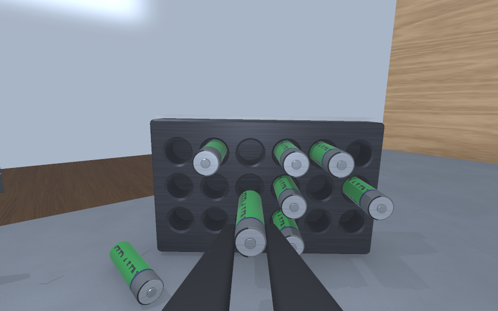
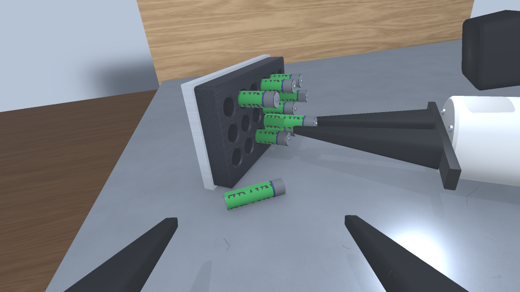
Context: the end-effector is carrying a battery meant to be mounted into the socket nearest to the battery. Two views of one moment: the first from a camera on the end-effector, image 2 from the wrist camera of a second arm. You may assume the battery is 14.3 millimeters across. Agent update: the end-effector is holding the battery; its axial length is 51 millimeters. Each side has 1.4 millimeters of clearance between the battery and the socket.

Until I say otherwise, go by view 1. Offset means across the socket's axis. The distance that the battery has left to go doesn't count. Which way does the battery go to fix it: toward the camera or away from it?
Toward the camera, 6 mm.

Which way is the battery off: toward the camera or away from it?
Away from the camera, 6 mm.

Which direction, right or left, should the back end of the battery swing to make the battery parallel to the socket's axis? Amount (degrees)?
0°
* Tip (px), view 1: (250, 200)
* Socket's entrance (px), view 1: (249, 187)
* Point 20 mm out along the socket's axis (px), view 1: (250, 198)
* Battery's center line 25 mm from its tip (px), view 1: (250, 217)
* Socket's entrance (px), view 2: (257, 114)
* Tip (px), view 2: (266, 120)
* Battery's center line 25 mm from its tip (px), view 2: (289, 122)
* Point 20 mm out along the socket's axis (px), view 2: (275, 116)
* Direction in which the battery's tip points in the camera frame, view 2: [-0.90, -0.11, 0.42]
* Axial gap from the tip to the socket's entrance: 9 mm
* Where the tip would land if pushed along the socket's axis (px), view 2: (257, 119)
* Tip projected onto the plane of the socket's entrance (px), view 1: (249, 195)

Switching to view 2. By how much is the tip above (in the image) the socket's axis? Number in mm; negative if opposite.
-5
